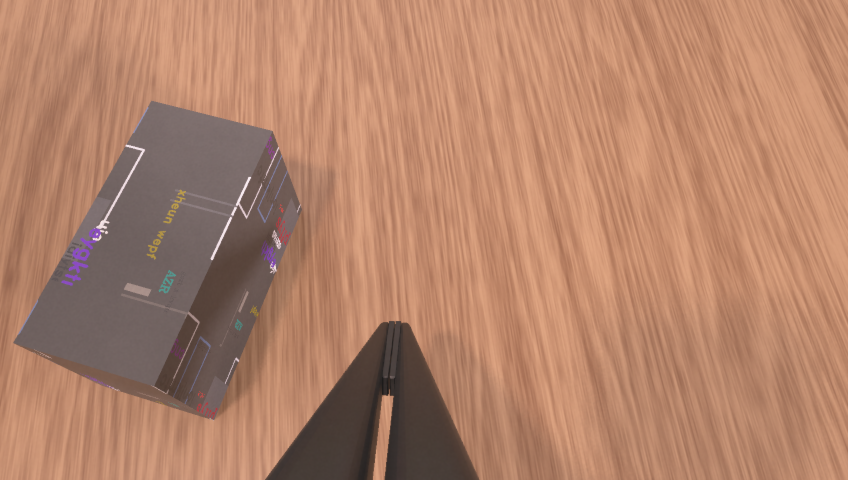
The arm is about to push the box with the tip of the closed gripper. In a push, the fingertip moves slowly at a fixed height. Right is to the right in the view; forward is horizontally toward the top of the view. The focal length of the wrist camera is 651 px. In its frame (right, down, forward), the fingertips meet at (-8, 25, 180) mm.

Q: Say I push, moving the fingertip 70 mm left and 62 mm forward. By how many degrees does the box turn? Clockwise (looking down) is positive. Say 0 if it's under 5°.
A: -37

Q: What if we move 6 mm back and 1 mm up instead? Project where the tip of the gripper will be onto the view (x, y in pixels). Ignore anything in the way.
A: (394, 349)

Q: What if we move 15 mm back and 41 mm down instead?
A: (399, 412)

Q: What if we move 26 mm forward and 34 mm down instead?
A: (401, 284)

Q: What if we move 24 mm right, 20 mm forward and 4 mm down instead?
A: (479, 267)

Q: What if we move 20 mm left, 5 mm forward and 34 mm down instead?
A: (338, 343)

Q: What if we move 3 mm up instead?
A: (394, 326)

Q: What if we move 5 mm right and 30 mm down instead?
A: (415, 357)
